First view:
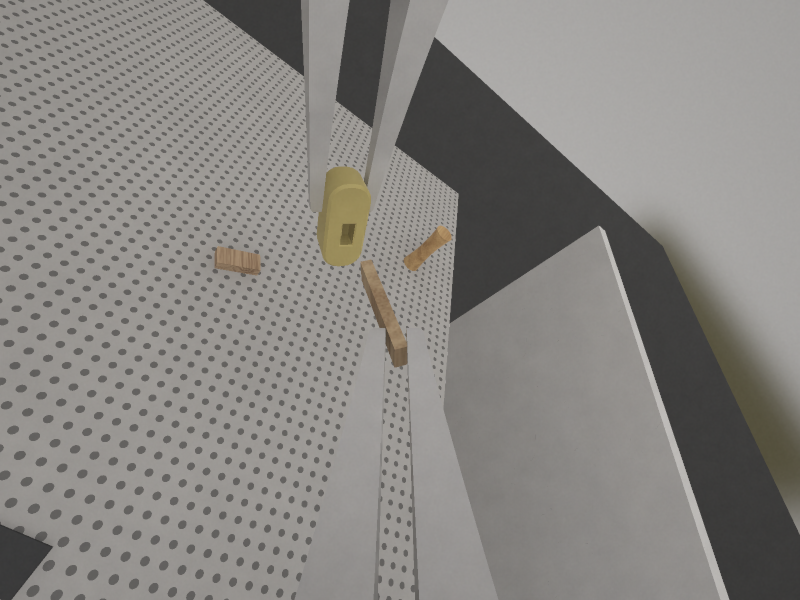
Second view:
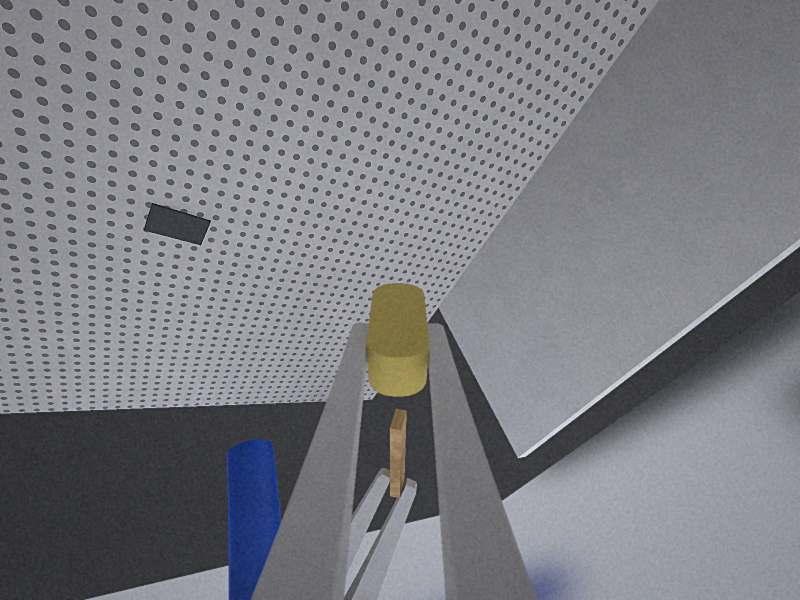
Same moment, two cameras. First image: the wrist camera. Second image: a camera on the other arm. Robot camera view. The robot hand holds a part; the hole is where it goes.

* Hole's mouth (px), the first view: [347, 235]
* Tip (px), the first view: [366, 270]
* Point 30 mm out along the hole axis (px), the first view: [365, 280]
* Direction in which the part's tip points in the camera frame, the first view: [-0.31, -0.69, 0.65]
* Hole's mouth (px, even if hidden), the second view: [400, 348]
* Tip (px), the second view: [398, 419]
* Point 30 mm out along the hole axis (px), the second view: [399, 409]
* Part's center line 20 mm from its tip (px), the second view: [397, 453]
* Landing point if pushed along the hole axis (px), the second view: [399, 357]
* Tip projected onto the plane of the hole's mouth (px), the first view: [348, 225]
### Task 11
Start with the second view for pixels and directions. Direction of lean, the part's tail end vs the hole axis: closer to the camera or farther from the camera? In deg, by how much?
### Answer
0°
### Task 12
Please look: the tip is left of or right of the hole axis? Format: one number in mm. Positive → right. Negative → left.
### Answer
0
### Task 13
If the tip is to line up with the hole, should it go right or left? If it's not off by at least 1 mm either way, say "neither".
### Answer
neither
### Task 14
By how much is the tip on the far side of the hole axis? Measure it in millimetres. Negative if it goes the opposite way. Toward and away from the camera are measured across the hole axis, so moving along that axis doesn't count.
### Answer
-5
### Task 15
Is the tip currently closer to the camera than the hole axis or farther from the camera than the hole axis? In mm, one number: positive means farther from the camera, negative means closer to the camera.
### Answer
-5
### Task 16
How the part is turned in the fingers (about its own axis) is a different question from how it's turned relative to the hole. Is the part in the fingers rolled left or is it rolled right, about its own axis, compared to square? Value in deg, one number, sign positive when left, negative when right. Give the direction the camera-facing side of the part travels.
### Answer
-1
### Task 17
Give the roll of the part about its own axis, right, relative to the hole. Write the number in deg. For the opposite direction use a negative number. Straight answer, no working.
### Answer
-12
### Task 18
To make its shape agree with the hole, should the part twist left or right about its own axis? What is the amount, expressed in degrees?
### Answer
12° right
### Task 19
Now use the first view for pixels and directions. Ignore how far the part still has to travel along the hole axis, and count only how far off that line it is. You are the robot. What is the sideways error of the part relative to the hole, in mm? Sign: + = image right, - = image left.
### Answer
+2 mm
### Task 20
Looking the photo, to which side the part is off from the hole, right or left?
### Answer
Right
